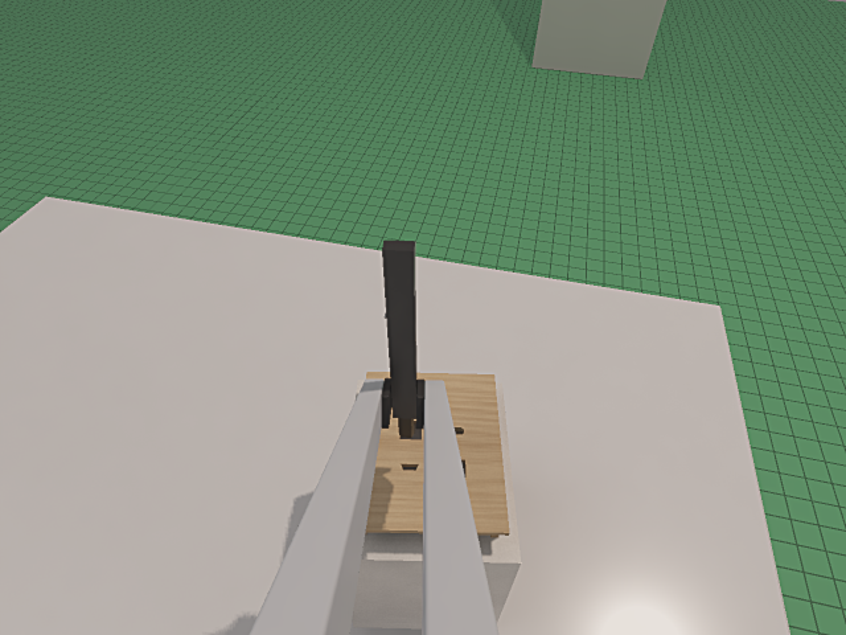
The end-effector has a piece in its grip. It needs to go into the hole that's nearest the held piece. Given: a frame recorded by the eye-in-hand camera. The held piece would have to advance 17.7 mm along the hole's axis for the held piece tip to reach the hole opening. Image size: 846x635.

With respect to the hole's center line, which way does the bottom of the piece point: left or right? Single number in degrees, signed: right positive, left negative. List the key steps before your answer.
Bottom at (406, 435)
50 mm back along its center line: (402, 337)
If it were straight, that would be at (405, 341)
The difference has a component of 2.8 px left
At about 3.47 px/mm, that's 2.8 / 3.47 = 0.8 mm
Its rear end leans asin(0.8 / 50) = 1° that way, so its bottom points right
Answer: 1
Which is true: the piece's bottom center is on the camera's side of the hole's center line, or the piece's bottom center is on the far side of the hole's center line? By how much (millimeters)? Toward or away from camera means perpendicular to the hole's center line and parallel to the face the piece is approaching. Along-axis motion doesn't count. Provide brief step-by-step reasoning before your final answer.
Bottom at (406, 435), hole at (409, 467)
Gap along the axis ≈ 17.7 mm
Pushed straight in, it lands at (406, 460)
Its miss has a component of 6.5 px away from the camera
Scale that way ≈ 2.42 px/mm
Offset = 6.5 / 2.42 = 2.7 mm
Answer: far side, 2.7 mm
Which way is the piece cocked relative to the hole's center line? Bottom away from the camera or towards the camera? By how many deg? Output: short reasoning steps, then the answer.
If it were straight, the piece would be seen about 32° from end-on
It's seen about 34° from end-on
Its rear end leans 34 - 32 = 2° away from the camera, so its bottom points towards the camera
Answer: towards, 2°
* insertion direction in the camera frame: [-0.02, 0.69, 0.72]
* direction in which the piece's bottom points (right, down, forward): [0.00, 0.72, 0.70]
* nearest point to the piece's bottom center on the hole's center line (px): (409, 442)
